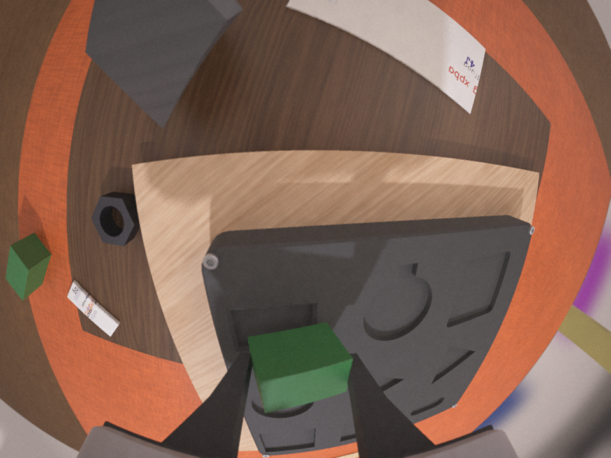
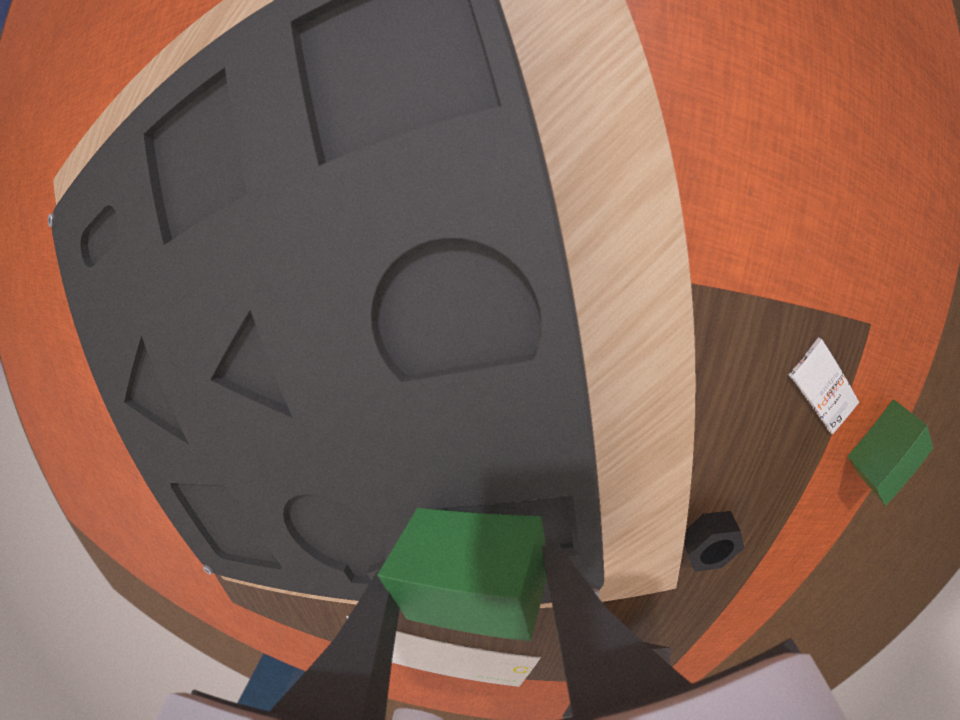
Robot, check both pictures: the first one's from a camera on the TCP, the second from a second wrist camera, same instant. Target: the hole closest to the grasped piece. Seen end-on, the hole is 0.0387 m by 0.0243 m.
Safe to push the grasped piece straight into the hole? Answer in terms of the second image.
Not yet. Tilt the grasped piece's tail end 9° right and 4° toward the camera, pivoting on its leading end. Move the grasped piece 8 mm right and 4 mm away from the camera. Then guide it straight in.
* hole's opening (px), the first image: (273, 329)
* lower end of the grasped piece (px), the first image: (289, 347)
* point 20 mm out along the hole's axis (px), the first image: (277, 359)
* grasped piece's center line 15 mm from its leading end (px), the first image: (298, 369)
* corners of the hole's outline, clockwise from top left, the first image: (230, 312), (313, 306), (312, 342), (238, 349)
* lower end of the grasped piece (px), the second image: (483, 538)
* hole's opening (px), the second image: (510, 534)
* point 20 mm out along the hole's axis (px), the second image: (505, 583)
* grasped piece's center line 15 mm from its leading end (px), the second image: (468, 577)
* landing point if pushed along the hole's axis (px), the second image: (486, 522)
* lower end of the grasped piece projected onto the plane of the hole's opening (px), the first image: (287, 337)
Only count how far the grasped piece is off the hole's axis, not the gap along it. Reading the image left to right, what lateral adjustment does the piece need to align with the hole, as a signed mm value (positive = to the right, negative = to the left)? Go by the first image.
-6 mm
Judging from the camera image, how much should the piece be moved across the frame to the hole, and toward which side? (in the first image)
6 mm toward the left
